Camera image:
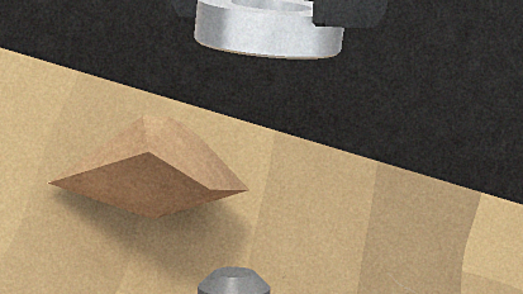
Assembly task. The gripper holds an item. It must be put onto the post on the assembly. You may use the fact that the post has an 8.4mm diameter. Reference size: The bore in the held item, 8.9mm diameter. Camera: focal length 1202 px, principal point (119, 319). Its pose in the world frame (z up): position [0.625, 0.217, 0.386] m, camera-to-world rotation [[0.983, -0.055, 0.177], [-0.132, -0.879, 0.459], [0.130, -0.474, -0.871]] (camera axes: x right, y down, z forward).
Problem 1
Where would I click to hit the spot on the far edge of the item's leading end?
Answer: (266, 35)
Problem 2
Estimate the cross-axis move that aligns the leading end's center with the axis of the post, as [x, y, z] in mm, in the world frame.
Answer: [-3.5, -1.3, 1.3]
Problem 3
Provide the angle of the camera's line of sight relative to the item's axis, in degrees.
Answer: 82
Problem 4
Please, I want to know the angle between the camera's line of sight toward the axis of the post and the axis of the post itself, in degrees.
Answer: 75
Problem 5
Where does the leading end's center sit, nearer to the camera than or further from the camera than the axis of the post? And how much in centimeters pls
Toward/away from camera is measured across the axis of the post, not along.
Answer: 0.28 cm further
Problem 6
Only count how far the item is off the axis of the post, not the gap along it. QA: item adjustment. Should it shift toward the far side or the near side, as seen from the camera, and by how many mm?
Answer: Near side, 2.8 mm
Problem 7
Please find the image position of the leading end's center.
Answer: (266, 45)
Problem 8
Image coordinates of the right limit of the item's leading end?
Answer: (340, 52)
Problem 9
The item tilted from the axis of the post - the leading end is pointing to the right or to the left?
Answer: Left
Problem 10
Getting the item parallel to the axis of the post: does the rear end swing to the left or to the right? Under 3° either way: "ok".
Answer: Left
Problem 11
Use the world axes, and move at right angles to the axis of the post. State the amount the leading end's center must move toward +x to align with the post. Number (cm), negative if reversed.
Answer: -0.35
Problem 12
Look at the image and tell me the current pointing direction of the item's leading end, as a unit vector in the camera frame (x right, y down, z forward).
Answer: [-0.07, 0.93, 0.37]
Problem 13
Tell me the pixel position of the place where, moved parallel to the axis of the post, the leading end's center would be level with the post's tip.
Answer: (258, 266)
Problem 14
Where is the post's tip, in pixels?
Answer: (234, 272)
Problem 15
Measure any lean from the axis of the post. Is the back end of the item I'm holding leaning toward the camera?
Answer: Yes.
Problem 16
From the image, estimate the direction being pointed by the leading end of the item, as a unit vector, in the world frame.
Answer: [-0.06, -0.63, -0.77]
